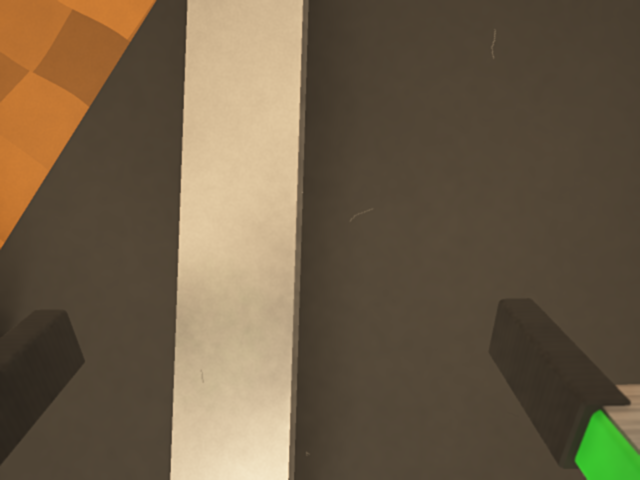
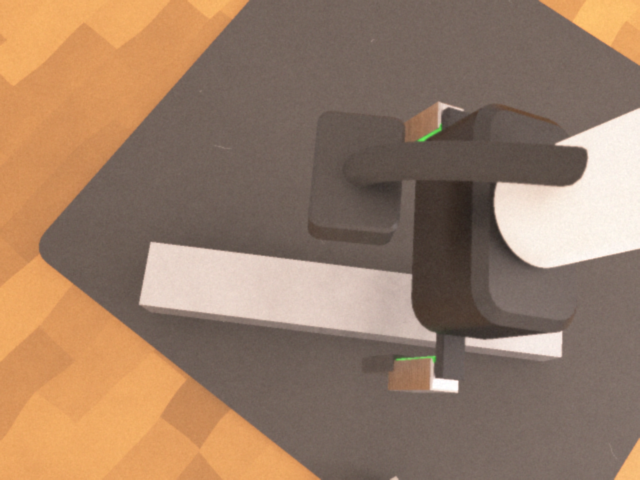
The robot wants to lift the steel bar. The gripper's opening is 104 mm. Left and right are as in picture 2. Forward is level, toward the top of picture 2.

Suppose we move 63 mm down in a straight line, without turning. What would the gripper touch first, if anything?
The table
